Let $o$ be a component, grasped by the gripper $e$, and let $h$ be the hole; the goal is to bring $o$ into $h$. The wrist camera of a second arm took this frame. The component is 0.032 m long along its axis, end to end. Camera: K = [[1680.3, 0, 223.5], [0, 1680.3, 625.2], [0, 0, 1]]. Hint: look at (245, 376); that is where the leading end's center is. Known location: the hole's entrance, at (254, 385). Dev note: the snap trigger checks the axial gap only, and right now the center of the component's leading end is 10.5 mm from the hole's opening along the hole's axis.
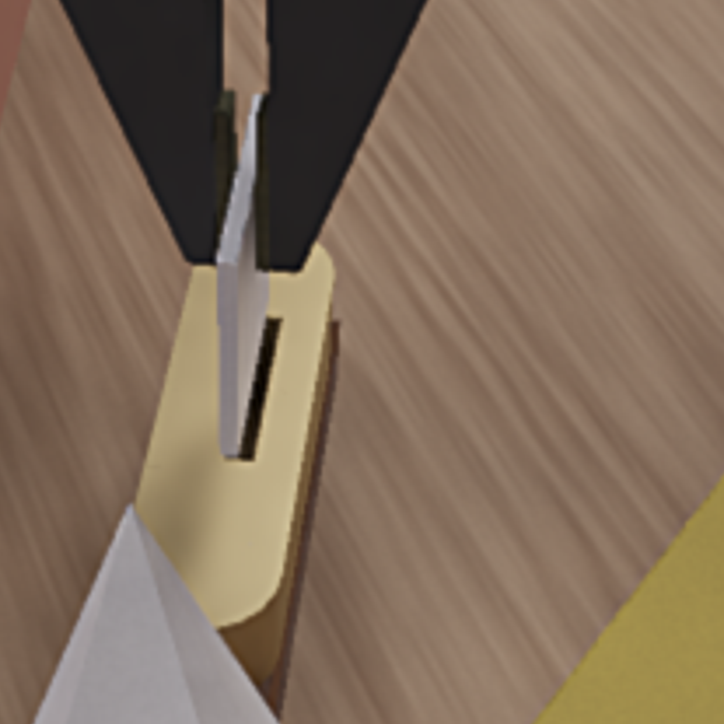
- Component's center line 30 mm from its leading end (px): (246, 188)
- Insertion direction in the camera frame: [0.01, 0.59, 0.81]
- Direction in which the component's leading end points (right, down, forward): [0.01, 0.51, 0.86]
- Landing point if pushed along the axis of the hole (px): (245, 436)
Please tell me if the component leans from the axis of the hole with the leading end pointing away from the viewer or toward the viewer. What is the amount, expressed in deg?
Away, 5°
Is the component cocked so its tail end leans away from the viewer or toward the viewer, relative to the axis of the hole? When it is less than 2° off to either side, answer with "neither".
Toward
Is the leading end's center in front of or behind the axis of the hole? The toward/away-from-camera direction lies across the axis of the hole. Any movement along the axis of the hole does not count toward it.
In front
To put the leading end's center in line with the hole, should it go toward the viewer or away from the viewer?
Away
